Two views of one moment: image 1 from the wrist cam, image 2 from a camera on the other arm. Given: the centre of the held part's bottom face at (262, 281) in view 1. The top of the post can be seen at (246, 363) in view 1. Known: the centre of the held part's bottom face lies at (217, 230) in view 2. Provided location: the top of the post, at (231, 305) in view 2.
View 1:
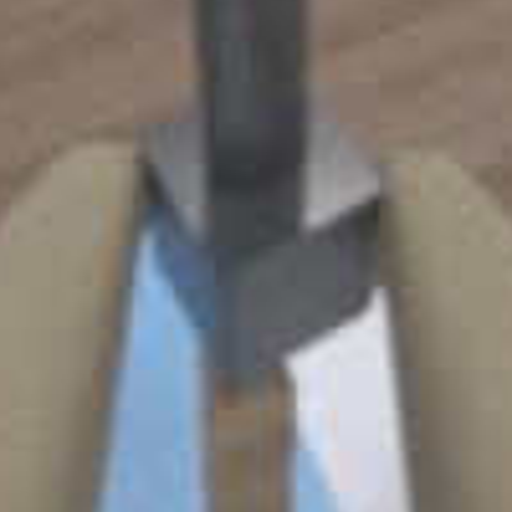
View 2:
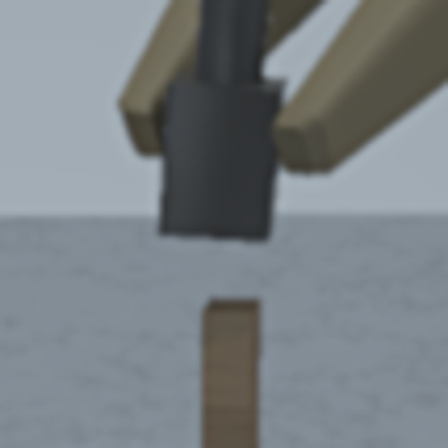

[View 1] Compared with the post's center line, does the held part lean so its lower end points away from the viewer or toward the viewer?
away
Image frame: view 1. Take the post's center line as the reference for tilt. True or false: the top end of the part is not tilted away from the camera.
True
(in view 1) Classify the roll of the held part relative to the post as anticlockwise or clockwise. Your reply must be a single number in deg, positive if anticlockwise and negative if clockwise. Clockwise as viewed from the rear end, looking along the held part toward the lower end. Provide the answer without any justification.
+7.5
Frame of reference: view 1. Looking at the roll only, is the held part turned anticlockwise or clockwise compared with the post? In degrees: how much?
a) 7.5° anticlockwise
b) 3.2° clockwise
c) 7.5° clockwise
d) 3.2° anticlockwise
a
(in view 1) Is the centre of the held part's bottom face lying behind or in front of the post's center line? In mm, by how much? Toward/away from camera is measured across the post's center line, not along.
behind, 1.7 mm
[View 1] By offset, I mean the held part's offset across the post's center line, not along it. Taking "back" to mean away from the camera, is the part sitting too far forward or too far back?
too far back
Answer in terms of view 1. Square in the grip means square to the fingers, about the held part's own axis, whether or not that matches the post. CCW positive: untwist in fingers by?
-31.0°
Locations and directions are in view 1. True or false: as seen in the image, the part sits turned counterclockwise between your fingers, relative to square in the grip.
True
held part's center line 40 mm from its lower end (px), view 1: (251, 12)
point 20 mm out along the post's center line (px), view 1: (246, 238)
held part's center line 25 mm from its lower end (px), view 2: (231, 45)
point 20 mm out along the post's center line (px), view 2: (232, 165)
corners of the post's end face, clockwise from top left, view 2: (211, 296), (261, 298), (251, 313), (200, 311)
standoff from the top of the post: 11.1 mm
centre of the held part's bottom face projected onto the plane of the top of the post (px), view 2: (216, 306)
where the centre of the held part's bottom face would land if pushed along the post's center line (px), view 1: (262, 348)
